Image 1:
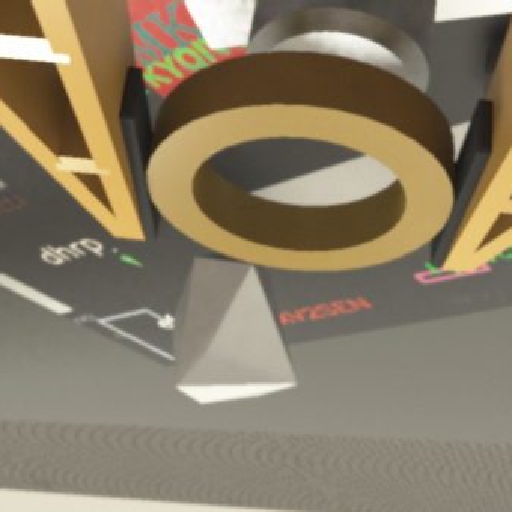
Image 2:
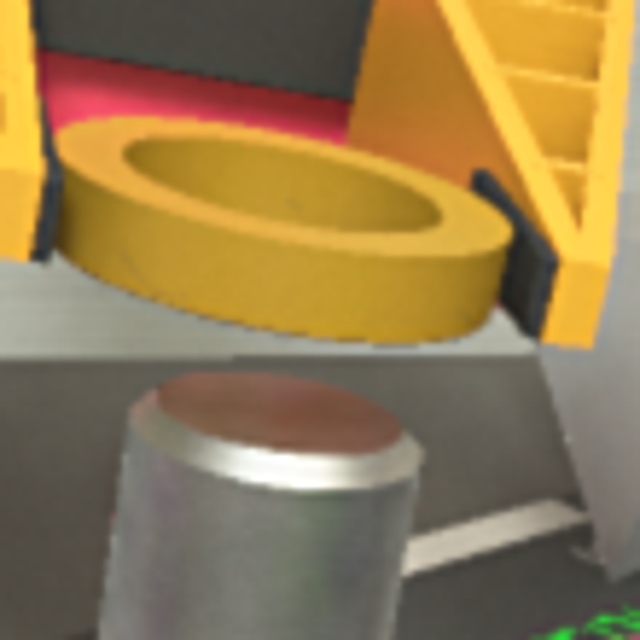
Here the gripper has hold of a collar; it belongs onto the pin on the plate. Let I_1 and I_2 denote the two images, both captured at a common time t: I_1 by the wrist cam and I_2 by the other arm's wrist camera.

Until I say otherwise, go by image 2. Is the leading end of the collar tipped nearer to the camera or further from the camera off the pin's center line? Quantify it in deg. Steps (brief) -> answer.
If it were straight, the collar would be seen about 75° from end-on
It's seen about 75° from end-on
Its rear end leans 75 - 75 = 0°
So: 0°
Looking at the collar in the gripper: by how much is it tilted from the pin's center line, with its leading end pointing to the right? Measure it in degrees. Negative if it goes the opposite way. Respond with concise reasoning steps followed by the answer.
Leading end at [266, 268]
10 mm back along its center line: [289, 152]
If it were straight, that would be at [284, 152]
The difference has a component of 5.5 px to the right
At about 12.21 px/mm, that's 5.5 / 12.21 = 0.5 mm
Its rear end leans asin(0.5 / 10) = 3° that way, so its leading end points to the left
So: -3
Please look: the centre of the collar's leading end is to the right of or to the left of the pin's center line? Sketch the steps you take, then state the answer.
Leading end at [266, 268], pin at [279, 412]
Gap along the axis ≈ 11.8 mm
Pushed straight on, it lands at [245, 402]
Its miss has a component of 35.5 px to the left
Scale that way ≈ 11.89 px/mm
Offset = 35.5 / 11.89 = 3.0 mm
So: Left
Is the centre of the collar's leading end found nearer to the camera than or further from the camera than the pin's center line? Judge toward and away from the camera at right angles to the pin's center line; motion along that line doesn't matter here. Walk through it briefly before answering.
Image 2: leading end at [266, 268], pin at [279, 412]
Image 1: leading end at [303, 150], pin at [333, 86]
Let g be the gap along the axis, d the offset away from image 2's camera, and s the offset to the right in image 2
s ≈ -3.0 mm
In image 2 it looks 11.6 mm out along the axis: 0.95 g + 0.31 d = 11.6
In image 1 it looks 8.3 mm out along the axis: 0.79 g - 0.6 d + 0.1 s = 8.3
Solving: g = 11.8 mm, d = 1.2 mm
So: Further
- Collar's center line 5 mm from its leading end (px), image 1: [299, 184]
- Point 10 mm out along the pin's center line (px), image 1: [324, 149]
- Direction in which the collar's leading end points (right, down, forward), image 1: [0.10, -0.94, 0.34]
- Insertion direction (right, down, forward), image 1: [0.15, -0.93, 0.33]
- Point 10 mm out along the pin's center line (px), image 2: [297, 299]
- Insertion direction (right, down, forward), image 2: [-0.16, 0.93, 0.33]
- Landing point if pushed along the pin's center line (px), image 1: [314, 75]
